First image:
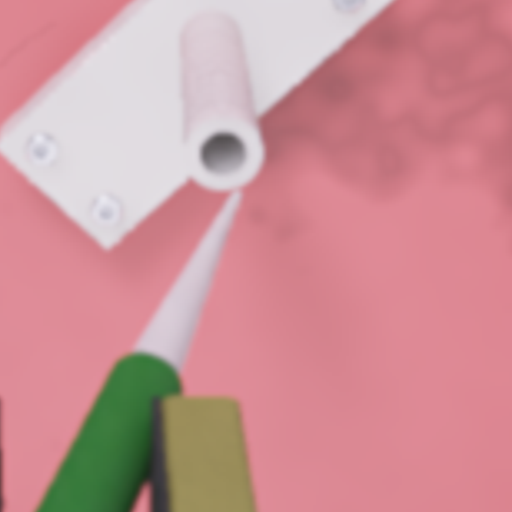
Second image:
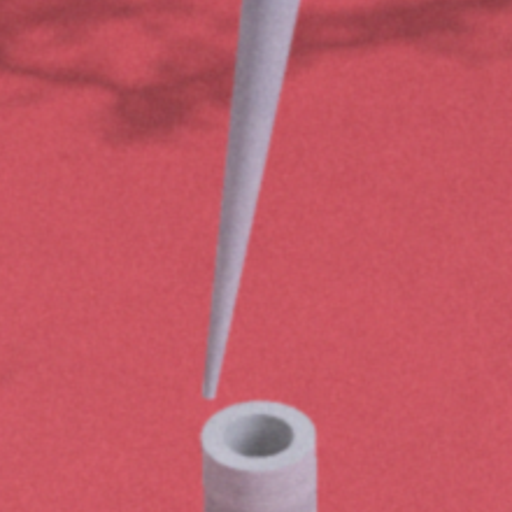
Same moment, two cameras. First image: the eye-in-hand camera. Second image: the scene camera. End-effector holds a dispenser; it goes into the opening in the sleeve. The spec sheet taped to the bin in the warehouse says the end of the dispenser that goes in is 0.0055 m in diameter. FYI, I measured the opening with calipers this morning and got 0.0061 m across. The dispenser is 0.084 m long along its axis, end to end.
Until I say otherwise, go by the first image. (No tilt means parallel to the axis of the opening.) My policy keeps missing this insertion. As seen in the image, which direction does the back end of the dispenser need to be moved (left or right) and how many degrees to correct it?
Right, 13.3 degrees
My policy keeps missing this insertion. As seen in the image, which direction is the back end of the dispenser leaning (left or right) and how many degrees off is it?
Left, 13.3 degrees
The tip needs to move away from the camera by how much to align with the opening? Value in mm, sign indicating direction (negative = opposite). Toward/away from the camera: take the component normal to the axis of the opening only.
-4.4
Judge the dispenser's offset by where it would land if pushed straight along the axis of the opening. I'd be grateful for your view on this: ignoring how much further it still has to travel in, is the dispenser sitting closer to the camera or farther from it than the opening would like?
farther
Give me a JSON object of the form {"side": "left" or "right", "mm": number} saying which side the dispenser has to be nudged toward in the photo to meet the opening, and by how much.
{"side": "left", "mm": 1.2}
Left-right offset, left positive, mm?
-1.2 mm
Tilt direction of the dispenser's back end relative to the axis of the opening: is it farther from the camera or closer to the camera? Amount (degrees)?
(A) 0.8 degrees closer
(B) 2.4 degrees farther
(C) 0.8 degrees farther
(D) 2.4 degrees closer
D
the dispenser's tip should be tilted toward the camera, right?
yes
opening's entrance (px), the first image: [223, 153]
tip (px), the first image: [237, 194]
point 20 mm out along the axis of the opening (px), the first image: [230, 221]
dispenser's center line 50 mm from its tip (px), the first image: [137, 403]
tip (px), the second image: [208, 395]
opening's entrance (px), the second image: [258, 435]
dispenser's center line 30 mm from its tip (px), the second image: [259, 73]
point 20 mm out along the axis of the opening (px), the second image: [254, 242]
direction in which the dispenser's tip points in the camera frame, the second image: [-0.15, 0.91, 0.40]
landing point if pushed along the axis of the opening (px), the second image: [209, 425]
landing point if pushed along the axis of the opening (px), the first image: [235, 184]
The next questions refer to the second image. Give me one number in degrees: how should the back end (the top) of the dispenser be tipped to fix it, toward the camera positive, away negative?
+9.5°
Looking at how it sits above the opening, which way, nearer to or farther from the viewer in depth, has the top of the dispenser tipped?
Away from the viewer
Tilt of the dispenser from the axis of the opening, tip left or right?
left
